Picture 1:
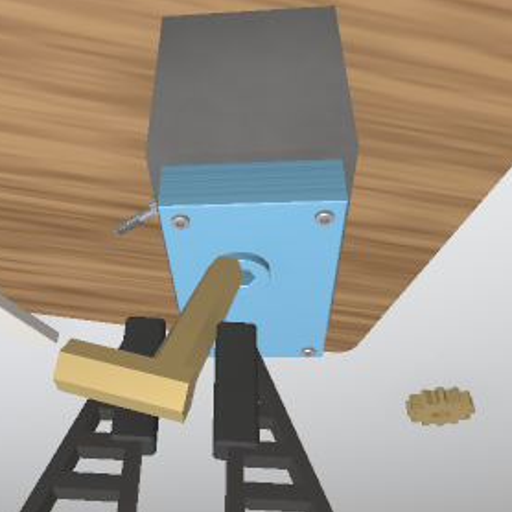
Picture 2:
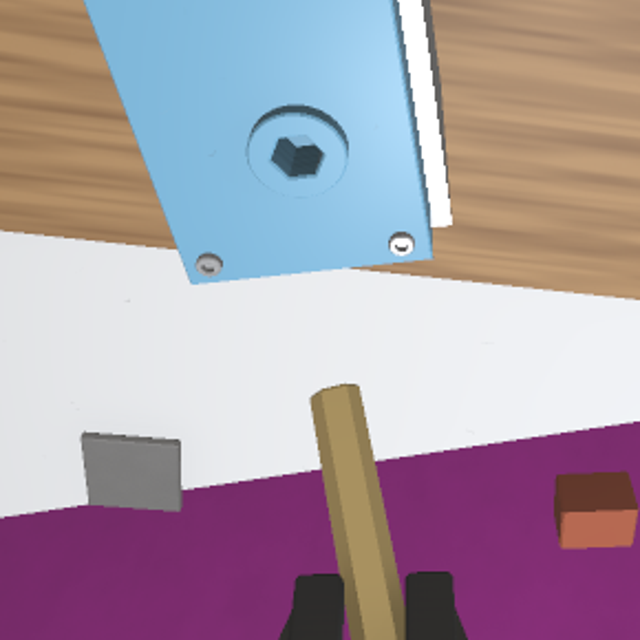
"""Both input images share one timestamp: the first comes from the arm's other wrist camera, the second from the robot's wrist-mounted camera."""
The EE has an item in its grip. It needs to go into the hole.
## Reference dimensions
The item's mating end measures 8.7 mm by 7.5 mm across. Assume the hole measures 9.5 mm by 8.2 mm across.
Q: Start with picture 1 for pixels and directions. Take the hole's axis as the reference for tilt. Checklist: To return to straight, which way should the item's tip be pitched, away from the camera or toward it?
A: The tip should be pitched 31.6° toward the camera.

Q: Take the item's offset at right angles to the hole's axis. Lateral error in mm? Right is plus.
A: -3 mm

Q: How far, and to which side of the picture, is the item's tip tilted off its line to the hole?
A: 11.2° to the right

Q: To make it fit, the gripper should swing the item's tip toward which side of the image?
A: Left

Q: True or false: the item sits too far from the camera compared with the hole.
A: False

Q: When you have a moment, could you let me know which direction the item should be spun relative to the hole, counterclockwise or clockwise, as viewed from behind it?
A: Counterclockwise

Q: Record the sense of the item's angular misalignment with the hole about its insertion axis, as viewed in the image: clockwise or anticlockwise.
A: clockwise
